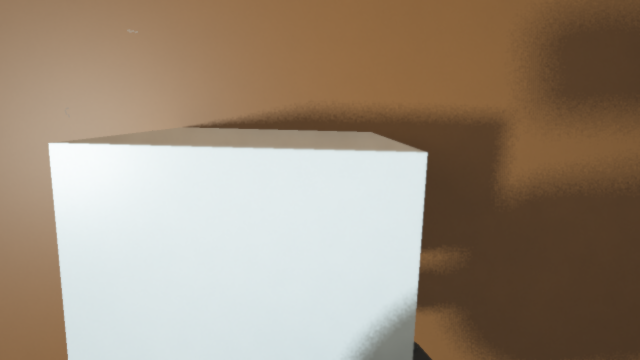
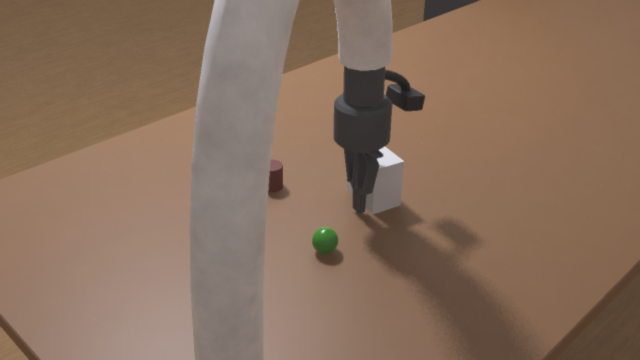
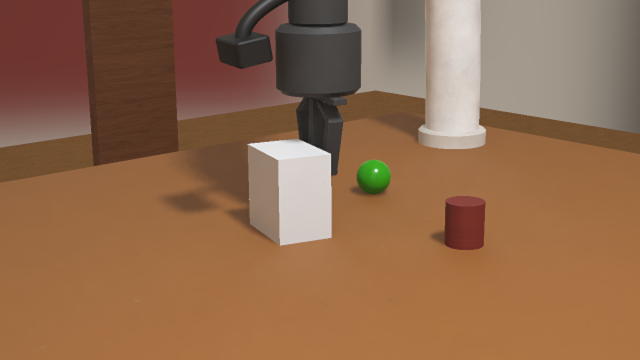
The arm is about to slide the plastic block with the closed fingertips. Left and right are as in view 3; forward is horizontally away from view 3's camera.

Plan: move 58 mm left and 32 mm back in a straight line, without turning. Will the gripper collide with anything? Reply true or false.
true
